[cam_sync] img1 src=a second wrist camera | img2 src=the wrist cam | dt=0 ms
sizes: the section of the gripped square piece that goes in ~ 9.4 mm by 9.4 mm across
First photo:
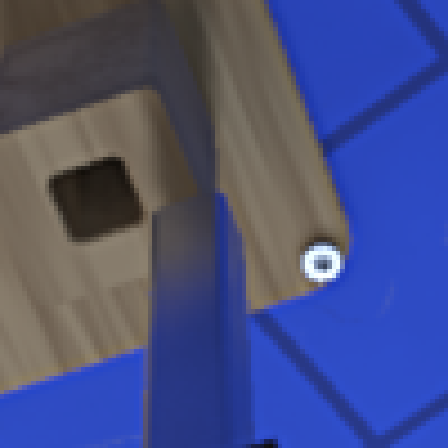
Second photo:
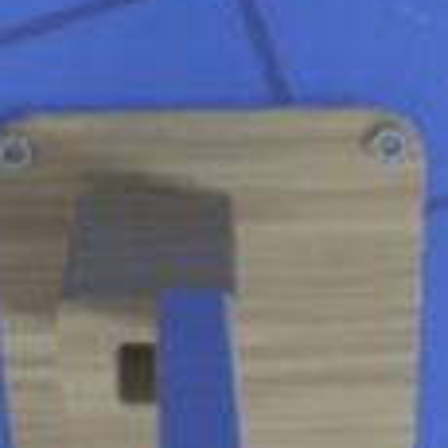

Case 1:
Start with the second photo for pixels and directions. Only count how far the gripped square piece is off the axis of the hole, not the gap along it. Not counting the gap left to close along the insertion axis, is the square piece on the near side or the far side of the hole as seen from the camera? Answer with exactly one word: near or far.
near

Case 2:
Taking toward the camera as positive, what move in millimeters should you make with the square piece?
-12 mm

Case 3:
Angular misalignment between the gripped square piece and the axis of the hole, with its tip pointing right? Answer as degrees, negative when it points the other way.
-1.8

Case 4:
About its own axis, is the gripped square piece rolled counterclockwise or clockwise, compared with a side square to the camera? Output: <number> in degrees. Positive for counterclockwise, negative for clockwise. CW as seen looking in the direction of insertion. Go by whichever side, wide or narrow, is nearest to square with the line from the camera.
-0.9

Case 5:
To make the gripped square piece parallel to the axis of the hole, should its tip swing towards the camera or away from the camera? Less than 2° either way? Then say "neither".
neither

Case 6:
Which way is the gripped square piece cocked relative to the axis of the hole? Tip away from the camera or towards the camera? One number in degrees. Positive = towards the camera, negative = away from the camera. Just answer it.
0.5
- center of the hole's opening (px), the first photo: [96, 200]
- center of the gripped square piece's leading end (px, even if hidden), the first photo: [198, 228]
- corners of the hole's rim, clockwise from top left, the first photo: [44, 178], [120, 153], [148, 220], [73, 245]
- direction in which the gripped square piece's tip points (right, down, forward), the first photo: [-0.07, -0.38, 0.92]
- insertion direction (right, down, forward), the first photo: [-0.07, -0.35, 0.93]
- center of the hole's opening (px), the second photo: [150, 375]
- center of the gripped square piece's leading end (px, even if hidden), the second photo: [193, 318]
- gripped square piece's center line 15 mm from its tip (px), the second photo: [196, 381]
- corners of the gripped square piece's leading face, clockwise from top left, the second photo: [161, 292], [224, 290], [225, 344], [163, 345]
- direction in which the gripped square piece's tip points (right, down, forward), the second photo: [-0.07, -0.38, 0.92]
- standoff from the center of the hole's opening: 4 mm
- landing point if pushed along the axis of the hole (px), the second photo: [193, 303]
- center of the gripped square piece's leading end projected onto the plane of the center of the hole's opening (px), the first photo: [198, 213]
